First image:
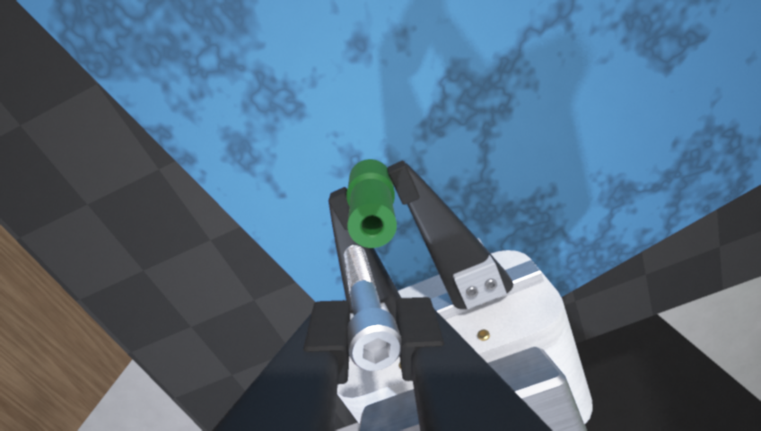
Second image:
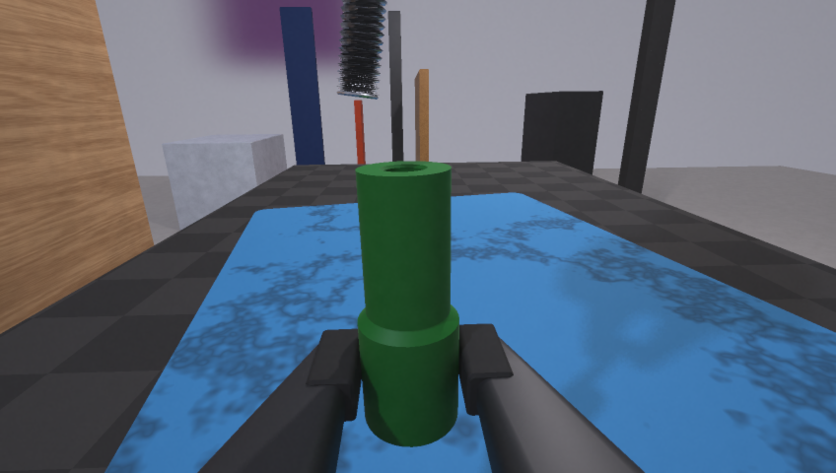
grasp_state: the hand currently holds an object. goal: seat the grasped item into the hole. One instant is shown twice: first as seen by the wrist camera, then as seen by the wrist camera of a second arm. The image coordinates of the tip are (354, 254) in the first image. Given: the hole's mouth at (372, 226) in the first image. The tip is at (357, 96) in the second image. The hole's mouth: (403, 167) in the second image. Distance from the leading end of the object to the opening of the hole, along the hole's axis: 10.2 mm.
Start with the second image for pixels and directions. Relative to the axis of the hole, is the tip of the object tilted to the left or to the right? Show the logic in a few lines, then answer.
Tip at (357, 96)
10 mm back along its center line: (363, 16)
If it were straight, that would be at (352, 15)
The difference has a component of 11.0 px to the right
At about 7.68 px/mm, that's 11.0 / 7.68 = 1.4 mm
Its rear end leans asin(1.4 / 10) = 8° that way, so its tip points to the left
Answer: left
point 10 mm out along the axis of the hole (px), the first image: (373, 242)
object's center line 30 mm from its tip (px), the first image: (369, 321)
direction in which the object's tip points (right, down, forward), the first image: [-0.16, -0.32, 0.93]
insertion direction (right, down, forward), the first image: [-0.04, -0.39, 0.92]
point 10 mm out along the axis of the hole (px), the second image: (401, 97)
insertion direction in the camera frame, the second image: [0.02, 0.95, 0.32]
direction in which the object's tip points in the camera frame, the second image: [-0.12, 0.95, 0.30]
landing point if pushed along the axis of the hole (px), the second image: (362, 170)
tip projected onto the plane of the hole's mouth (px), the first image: (355, 237)
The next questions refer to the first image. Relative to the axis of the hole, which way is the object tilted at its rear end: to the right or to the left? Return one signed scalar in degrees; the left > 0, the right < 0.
-7
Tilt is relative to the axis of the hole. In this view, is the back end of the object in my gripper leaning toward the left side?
No
